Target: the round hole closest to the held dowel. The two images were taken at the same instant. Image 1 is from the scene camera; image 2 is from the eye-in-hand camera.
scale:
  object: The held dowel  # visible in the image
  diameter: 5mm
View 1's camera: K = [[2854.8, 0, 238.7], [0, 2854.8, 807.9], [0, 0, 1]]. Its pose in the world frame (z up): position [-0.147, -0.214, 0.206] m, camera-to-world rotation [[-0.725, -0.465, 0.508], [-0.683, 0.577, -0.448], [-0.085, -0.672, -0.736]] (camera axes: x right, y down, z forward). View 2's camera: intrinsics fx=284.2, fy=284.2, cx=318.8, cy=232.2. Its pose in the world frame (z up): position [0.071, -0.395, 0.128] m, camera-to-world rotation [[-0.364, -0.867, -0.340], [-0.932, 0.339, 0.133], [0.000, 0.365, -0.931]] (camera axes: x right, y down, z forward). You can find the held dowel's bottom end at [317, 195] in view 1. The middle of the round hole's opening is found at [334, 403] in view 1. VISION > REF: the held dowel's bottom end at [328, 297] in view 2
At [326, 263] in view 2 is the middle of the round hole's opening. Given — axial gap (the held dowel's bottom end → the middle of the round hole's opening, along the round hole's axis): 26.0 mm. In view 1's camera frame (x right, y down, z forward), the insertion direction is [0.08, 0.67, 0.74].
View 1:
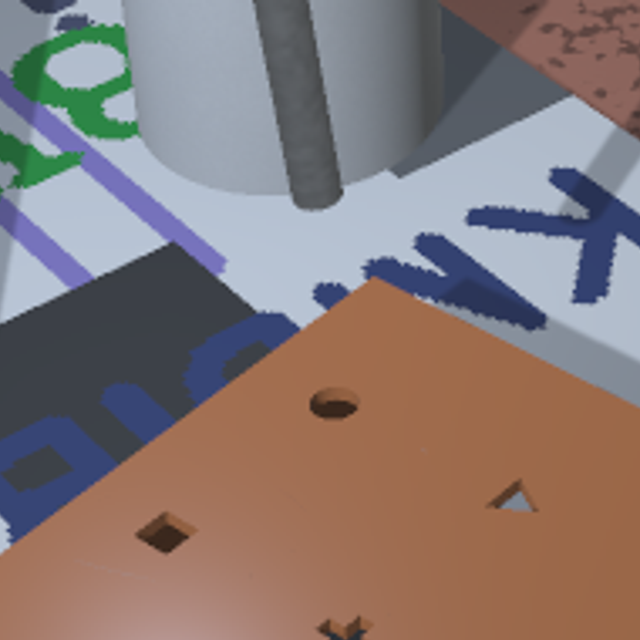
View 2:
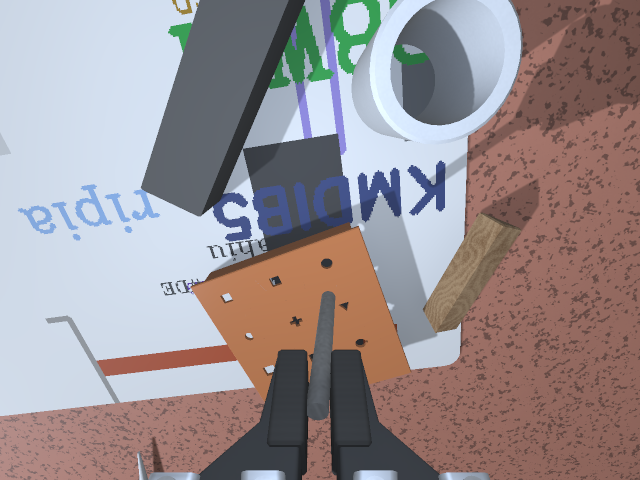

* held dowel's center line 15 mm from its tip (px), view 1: [292, 63]
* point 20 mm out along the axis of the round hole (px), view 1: [322, 245]
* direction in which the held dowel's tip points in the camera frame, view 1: [0.17, 0.66, 0.73]
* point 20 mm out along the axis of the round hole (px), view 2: [328, 288]
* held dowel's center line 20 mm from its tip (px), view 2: [324, 334]
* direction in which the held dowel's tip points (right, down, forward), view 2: [0.08, -0.34, 0.94]
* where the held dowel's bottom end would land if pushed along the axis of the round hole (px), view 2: [326, 263]
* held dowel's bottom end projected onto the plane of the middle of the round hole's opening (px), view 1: [333, 403]
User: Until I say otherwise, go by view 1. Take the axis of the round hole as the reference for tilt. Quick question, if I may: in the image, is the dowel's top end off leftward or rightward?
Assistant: It is off 5° leftward.
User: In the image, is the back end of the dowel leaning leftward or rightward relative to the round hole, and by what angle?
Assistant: Leftward, 5°
